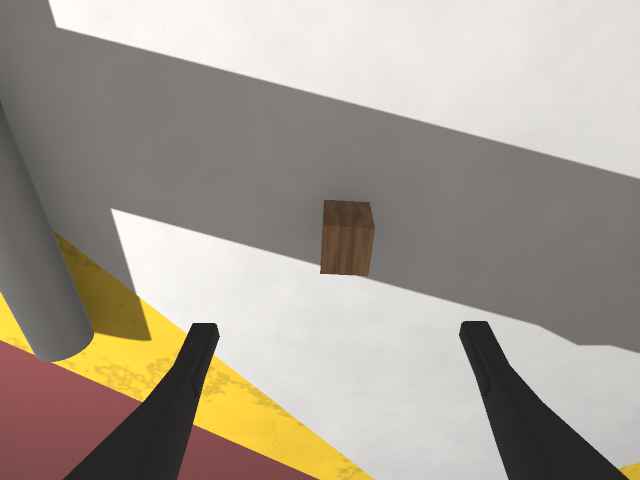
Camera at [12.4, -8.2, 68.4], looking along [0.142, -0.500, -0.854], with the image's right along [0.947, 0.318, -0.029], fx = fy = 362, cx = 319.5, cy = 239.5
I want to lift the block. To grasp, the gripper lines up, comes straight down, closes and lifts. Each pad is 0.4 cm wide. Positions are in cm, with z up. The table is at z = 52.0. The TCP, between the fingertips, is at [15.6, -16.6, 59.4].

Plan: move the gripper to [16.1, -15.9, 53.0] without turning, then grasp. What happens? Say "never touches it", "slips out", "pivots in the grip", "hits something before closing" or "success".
success
